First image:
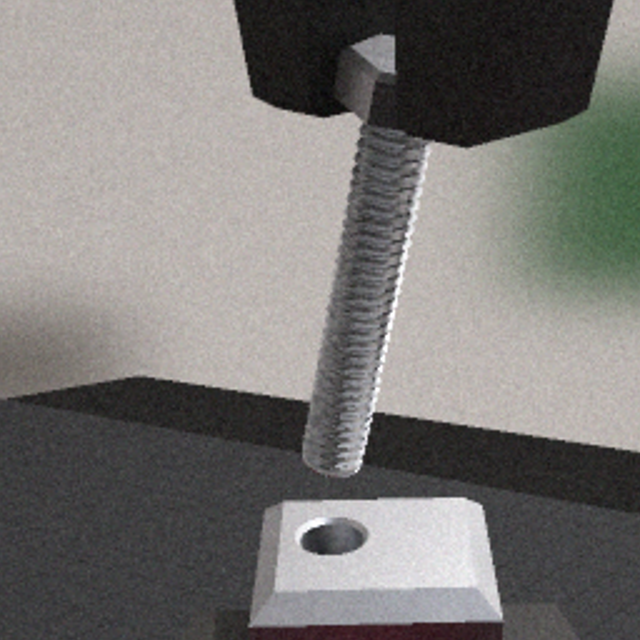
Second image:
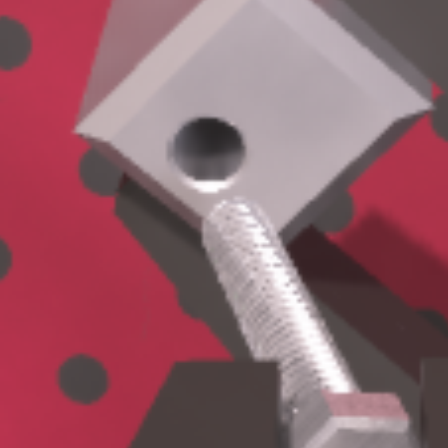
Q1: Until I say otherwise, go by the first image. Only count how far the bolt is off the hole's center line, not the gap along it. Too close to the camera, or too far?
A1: Too close.
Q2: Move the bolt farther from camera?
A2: Yes
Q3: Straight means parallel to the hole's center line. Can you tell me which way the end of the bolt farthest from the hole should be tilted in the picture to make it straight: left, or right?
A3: Left
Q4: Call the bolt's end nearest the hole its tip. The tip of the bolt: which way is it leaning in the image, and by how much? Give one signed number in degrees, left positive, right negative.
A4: 11°
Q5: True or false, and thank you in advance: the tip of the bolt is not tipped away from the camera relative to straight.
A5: False
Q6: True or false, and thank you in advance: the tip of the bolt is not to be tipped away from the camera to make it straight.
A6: True
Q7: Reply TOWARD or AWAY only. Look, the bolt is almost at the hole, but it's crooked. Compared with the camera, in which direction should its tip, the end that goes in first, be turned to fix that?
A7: TOWARD
